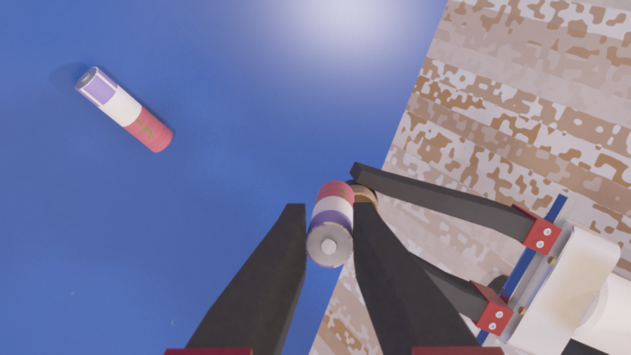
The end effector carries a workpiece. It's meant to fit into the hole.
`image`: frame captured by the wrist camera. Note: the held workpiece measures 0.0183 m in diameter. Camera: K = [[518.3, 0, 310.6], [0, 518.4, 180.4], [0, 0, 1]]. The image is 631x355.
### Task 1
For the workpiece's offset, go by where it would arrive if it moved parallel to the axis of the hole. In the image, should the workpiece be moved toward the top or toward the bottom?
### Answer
Bottom
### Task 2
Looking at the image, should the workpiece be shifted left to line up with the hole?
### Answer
No
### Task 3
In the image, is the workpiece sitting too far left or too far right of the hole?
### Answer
Left
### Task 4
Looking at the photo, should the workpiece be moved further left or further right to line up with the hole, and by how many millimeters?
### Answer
Further right, 11.8 mm
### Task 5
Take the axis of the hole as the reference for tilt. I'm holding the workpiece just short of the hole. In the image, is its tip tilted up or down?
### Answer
Up
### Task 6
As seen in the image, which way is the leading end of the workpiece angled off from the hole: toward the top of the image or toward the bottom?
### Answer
top
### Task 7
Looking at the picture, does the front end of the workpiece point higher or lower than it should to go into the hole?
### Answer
higher
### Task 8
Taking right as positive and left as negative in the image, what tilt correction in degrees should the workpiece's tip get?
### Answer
-3°
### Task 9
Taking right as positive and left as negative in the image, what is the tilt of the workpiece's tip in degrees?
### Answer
3°
